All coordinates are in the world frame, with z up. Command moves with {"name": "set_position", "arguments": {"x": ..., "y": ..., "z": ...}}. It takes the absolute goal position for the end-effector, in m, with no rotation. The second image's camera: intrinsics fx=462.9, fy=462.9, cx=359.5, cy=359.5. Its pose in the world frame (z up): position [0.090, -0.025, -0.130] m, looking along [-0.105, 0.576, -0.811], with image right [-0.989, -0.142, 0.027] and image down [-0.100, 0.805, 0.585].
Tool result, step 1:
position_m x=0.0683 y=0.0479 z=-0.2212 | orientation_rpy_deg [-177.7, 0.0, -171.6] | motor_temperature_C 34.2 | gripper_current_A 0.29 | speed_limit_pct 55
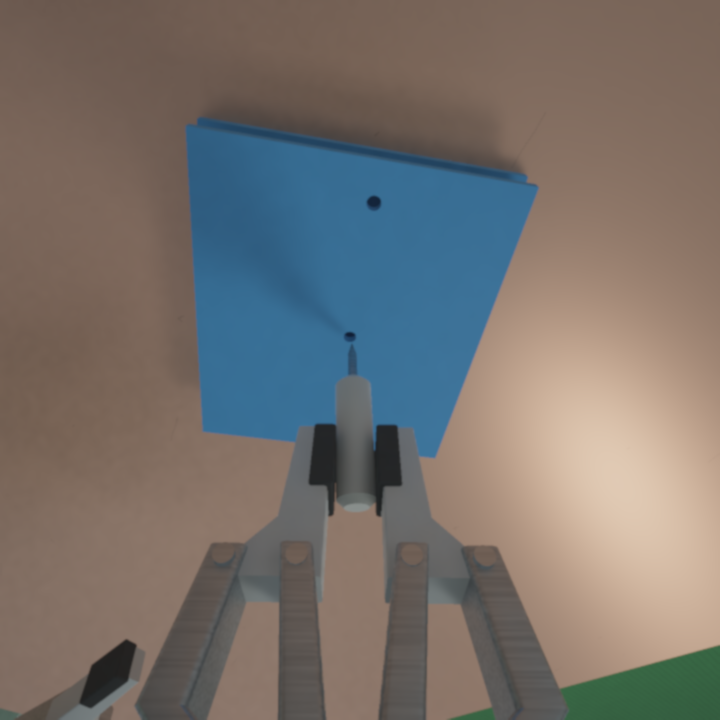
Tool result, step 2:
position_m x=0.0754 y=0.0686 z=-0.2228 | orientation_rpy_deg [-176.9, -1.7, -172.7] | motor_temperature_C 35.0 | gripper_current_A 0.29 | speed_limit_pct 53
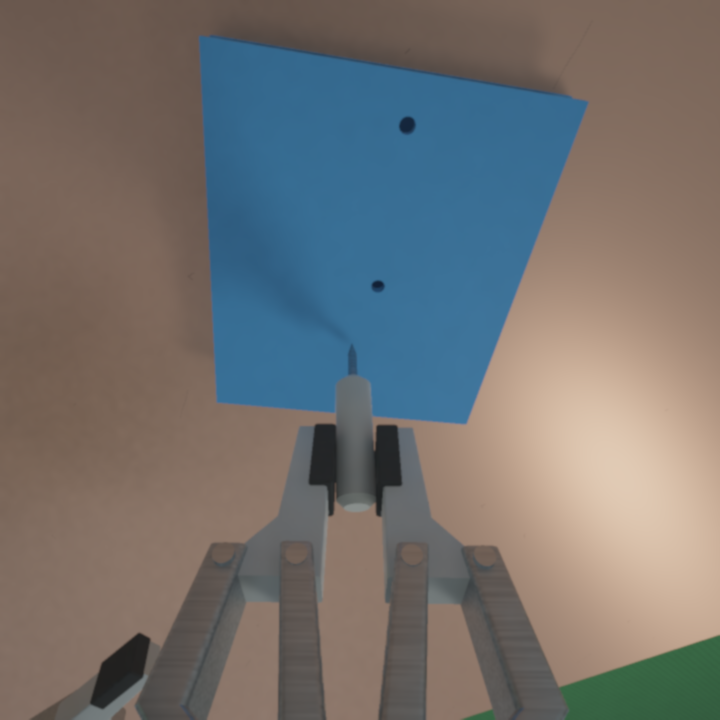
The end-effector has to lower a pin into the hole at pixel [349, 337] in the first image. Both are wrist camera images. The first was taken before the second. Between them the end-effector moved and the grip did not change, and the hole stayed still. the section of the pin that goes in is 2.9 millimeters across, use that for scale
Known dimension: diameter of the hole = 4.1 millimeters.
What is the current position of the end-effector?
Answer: x=0.0754 y=0.0686 z=-0.2228
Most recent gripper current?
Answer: 0.29 A
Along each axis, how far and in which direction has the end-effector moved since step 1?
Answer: x=0.0071 y=0.0207 z=-0.0016
